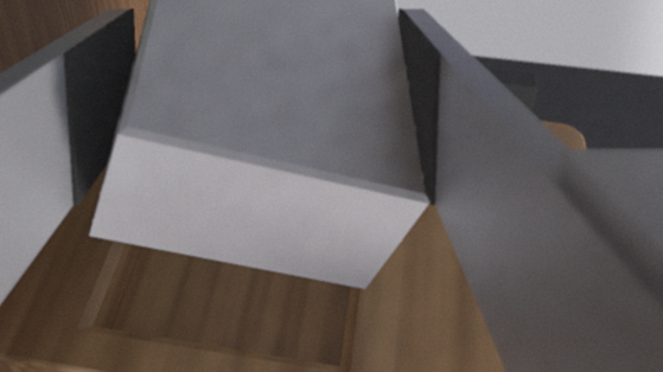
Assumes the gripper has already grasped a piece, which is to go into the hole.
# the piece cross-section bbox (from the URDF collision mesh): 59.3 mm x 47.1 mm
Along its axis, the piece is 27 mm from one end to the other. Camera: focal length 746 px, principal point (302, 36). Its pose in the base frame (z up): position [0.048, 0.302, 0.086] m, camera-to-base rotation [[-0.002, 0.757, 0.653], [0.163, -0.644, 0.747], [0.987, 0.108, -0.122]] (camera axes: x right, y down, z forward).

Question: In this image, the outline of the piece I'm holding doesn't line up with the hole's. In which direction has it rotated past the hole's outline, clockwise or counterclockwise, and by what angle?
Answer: Counterclockwise, 9°.
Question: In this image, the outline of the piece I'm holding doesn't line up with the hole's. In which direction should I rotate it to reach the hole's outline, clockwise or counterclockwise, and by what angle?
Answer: Clockwise, 9°.
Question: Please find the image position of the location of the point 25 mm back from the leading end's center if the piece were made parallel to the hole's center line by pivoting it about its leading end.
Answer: (235, 36)
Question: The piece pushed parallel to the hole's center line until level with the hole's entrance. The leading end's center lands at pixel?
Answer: (248, 209)
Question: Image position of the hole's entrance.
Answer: (248, 209)
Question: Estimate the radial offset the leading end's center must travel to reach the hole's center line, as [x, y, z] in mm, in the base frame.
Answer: [0.0, -0.1, 0.0]
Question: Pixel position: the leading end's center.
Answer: (242, 132)
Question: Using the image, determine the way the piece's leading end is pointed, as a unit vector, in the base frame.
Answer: [0.94, -0.06, -0.32]
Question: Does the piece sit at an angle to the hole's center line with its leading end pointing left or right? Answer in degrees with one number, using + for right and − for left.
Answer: -19
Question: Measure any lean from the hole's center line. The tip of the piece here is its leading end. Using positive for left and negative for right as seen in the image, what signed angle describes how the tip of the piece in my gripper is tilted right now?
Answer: 19°
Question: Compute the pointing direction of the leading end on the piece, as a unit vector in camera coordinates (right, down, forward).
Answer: [-0.33, 0.72, 0.61]
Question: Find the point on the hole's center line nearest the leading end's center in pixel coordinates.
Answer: (242, 133)
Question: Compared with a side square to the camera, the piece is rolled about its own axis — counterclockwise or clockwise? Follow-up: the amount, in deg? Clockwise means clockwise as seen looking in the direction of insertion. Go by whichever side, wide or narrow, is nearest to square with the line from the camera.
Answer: counterclockwise, 14°
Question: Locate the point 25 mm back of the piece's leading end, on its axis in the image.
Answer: (282, 41)
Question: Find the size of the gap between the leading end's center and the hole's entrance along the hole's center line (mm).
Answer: 25 mm
